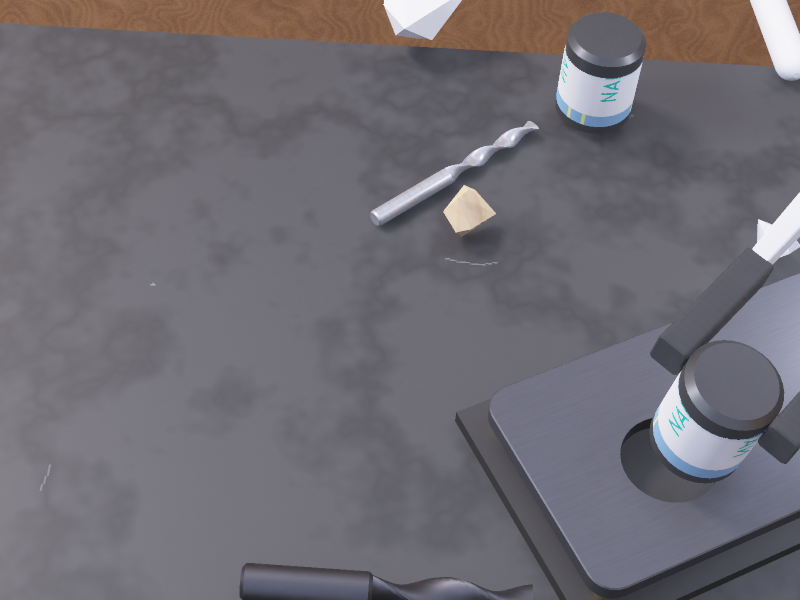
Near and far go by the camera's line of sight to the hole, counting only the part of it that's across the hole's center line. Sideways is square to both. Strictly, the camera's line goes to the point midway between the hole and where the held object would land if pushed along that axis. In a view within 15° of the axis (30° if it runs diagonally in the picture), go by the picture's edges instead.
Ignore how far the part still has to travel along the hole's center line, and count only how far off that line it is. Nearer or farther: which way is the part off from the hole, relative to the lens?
Farther
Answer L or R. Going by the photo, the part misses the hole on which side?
R
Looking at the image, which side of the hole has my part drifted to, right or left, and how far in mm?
Right, 5 mm
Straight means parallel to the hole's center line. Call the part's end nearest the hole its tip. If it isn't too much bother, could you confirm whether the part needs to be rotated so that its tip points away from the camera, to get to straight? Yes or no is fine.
No
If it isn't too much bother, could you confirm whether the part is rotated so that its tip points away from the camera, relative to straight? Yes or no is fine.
Yes
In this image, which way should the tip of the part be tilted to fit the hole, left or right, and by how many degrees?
Right, 7 degrees
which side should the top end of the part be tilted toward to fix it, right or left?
left
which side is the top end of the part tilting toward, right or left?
right
